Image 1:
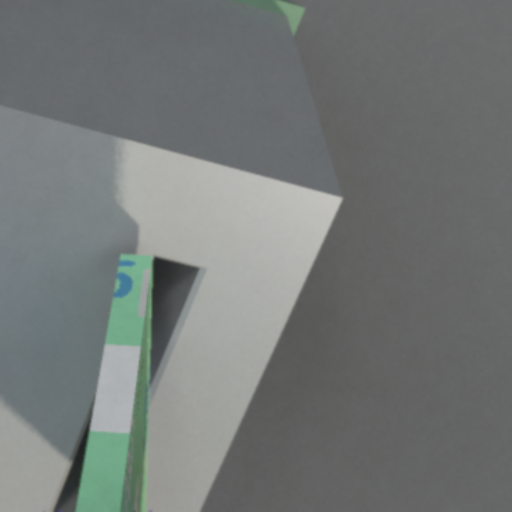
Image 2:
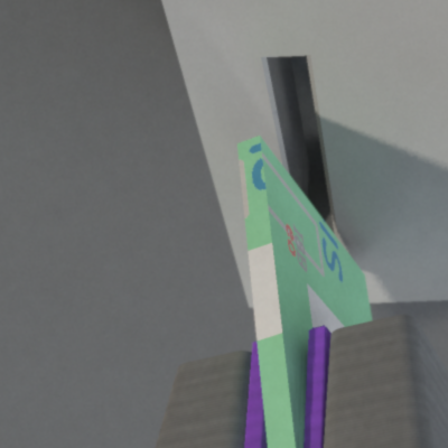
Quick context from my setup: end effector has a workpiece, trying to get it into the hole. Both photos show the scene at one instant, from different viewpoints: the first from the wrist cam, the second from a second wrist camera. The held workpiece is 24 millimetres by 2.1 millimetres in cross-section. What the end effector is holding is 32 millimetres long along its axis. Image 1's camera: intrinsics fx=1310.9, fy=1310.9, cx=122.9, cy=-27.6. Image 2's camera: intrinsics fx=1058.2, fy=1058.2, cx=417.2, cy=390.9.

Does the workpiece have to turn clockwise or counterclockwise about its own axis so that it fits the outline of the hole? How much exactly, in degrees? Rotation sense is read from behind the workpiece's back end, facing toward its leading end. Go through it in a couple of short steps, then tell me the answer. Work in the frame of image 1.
Across its leading end, its midline runs from (118, 408) to (148, 410)
Matched to the hole, that would run from (119, 404) to (148, 414)
So it's rolled about 17° counterclockwise
Final answer: clockwise, 17°

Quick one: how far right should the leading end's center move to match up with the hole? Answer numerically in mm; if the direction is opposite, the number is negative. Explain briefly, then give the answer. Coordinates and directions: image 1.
Leading end at (133, 409), hole at (121, 403)
Gap along the axis ≈ 3.4 mm
Pushed straight in, it lands at (132, 376)
Its miss has a component of 12.1 px right
Scale that way ≈ 13.91 px/mm
Offset = 12.1 / 13.91 = 0.9 mm
Final answer: -0.9

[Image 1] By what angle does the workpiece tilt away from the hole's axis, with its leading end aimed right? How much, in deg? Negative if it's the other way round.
+6

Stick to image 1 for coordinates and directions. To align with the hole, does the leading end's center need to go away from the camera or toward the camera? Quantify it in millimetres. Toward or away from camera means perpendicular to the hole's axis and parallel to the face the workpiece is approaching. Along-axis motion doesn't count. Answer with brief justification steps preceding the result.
Image 1: leading end at (133, 409), hole at (121, 403)
Image 2: leading end at (307, 214), hole at (305, 168)
Let g be the gap along the axis, d the offset away from image 1's camera, and s the offset to the right in image 1
s ≈ 0.9 mm
In image 1 it looks 0.4 mm out along the axis: 0.67 g + 0.75 d = 0.4
In image 2 it looks 4.2 mm out along the axis: 0.72 g - 0.61 d + 0.33 s = 4.2
Solving: g = 3.3 mm, d = -2.5 mm
Final answer: away, 2.5 mm

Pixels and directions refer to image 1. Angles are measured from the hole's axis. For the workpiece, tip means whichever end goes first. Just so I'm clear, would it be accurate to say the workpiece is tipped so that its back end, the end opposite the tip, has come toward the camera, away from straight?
Yes

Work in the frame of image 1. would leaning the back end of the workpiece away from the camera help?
yes
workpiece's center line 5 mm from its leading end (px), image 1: (128, 455)
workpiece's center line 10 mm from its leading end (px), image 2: (319, 304)
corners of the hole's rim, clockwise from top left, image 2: (266, 60), (306, 58), (337, 254), (304, 255)
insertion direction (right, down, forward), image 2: [-0.02, -0.85, 0.53]
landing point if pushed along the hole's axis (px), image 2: (308, 187)

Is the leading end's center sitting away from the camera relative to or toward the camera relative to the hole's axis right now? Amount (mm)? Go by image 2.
away, 2.6 mm
